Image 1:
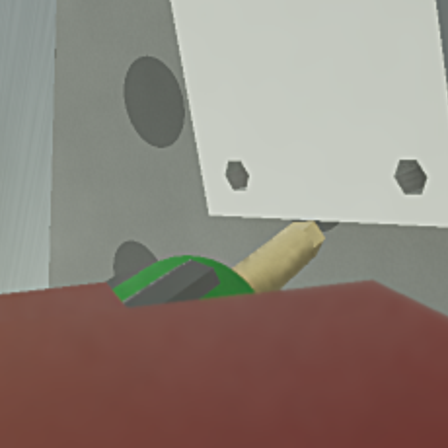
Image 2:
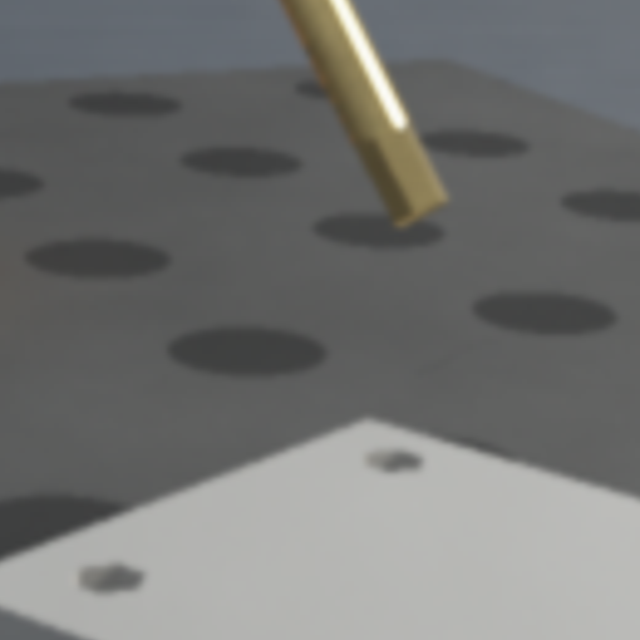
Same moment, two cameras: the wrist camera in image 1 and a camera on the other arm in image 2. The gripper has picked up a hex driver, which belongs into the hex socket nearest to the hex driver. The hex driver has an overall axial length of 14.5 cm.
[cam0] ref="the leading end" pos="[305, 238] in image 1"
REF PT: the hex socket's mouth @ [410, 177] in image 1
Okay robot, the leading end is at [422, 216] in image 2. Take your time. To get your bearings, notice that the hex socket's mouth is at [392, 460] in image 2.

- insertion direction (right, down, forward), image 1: [0.82, -0.30, 0.49]
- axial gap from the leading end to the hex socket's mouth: 28.5 mm
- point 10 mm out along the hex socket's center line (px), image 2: [396, 378]

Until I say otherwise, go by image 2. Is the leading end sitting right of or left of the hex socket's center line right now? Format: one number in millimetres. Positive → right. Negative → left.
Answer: 2.1

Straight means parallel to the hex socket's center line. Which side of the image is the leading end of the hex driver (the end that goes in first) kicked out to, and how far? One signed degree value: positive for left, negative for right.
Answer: -29°
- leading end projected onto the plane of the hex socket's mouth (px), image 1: [413, 196]
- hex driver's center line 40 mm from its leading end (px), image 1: [249, 285]

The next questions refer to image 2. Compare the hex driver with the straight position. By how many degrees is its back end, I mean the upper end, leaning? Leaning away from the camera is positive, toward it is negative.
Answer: +17°

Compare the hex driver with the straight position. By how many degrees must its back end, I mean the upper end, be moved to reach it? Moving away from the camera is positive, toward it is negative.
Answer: -17°
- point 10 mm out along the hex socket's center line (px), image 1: [373, 191]
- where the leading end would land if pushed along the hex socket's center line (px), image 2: [411, 452]
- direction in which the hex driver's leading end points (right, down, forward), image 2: [0.44, 0.89, 0.09]

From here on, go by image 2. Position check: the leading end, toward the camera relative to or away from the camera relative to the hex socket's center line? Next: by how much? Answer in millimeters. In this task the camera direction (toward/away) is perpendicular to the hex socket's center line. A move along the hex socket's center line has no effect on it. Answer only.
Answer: away, 3.0 mm

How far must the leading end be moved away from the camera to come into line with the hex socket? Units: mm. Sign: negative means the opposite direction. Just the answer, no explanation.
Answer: -3.0
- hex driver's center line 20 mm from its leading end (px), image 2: [342, 55]

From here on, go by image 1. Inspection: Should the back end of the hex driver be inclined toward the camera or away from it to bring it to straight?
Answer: The back end should be inclined 33° away from the camera.
